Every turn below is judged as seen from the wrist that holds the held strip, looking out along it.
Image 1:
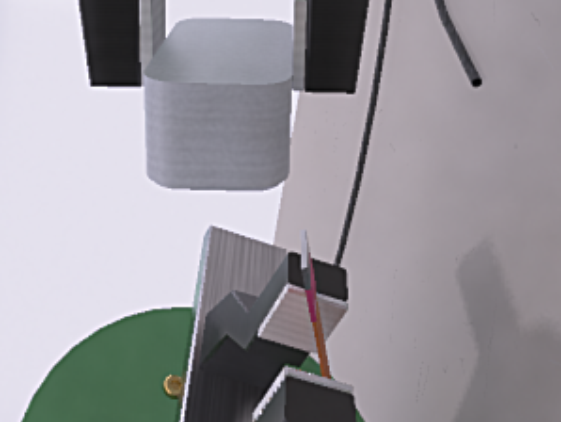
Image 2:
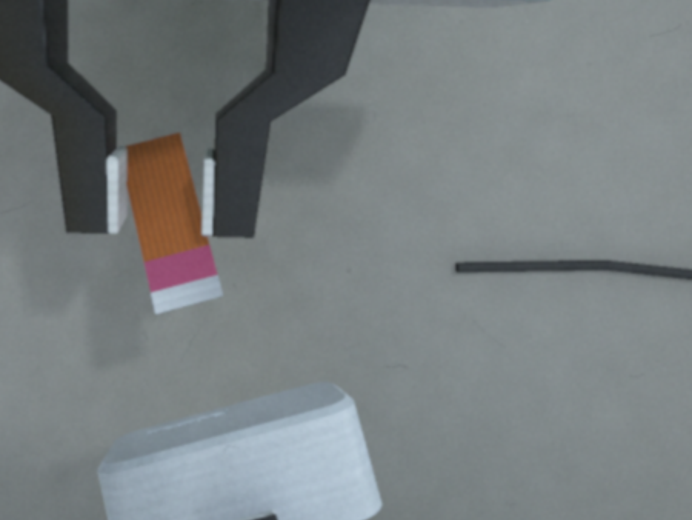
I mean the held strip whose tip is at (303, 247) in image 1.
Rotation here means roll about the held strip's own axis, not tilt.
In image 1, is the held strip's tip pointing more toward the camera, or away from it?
Toward
